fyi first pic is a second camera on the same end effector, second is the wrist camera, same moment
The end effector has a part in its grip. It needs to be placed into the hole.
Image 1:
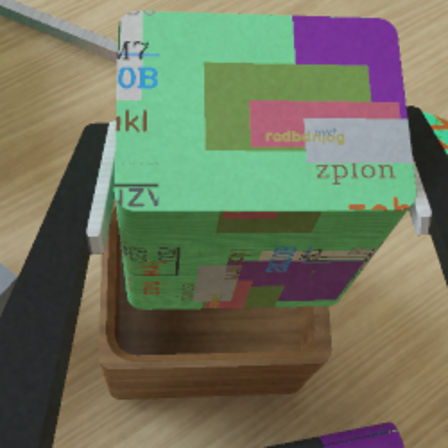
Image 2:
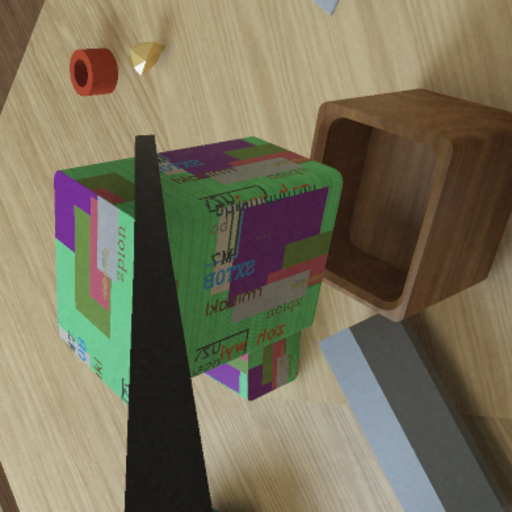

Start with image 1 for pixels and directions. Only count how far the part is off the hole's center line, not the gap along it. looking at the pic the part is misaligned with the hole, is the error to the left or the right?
to the right
